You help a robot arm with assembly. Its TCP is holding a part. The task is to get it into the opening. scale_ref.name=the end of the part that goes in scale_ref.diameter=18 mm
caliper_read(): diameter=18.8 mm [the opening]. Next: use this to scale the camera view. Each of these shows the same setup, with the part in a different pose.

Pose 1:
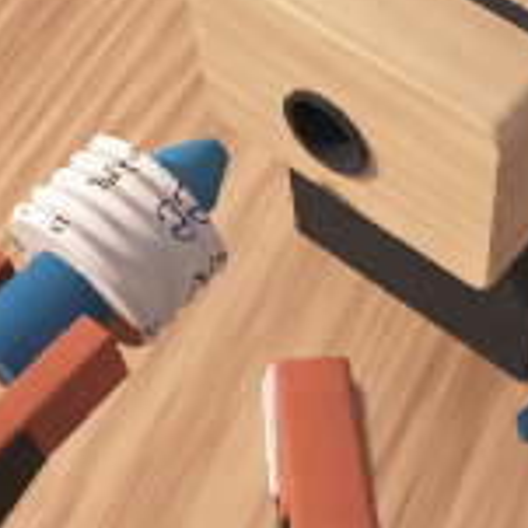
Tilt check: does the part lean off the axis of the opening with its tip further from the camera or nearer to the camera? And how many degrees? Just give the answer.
further, 1°
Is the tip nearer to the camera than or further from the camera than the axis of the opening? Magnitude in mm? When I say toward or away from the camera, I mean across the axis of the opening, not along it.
further, 19.5 mm
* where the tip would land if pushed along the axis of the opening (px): (252, 115)
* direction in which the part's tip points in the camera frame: [0.60, -0.68, 0.42]

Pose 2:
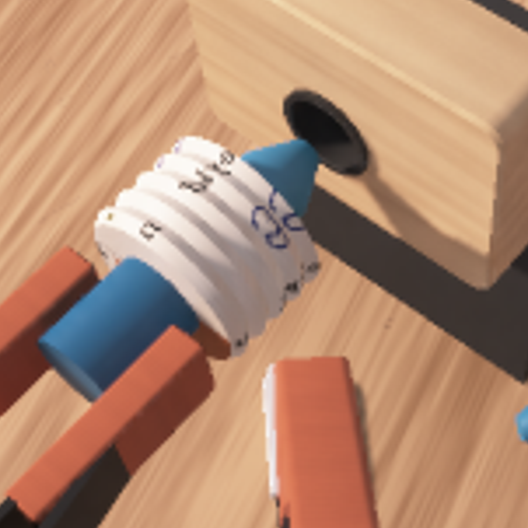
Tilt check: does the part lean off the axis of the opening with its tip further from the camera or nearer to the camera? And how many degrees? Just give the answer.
0°
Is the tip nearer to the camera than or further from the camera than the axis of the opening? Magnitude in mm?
0.0 mm
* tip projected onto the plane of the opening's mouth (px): (323, 136)
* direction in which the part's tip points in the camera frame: [0.62, -0.67, 0.41]

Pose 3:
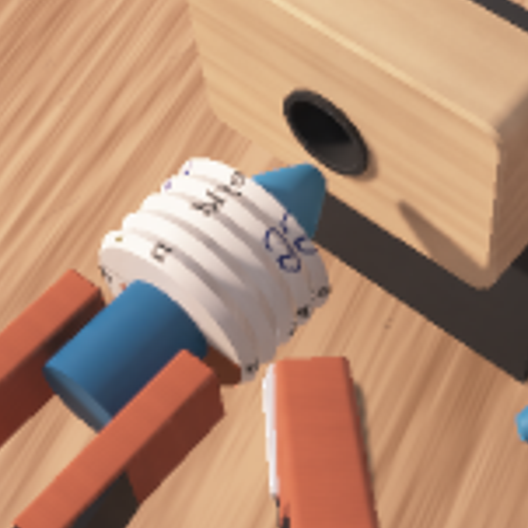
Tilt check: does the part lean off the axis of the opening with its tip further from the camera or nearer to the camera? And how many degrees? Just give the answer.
further, 3°
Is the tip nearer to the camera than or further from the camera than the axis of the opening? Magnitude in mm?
nearer, 2.8 mm
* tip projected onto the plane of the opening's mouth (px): (342, 147)
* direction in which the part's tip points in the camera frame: [0.60, -0.66, 0.46]
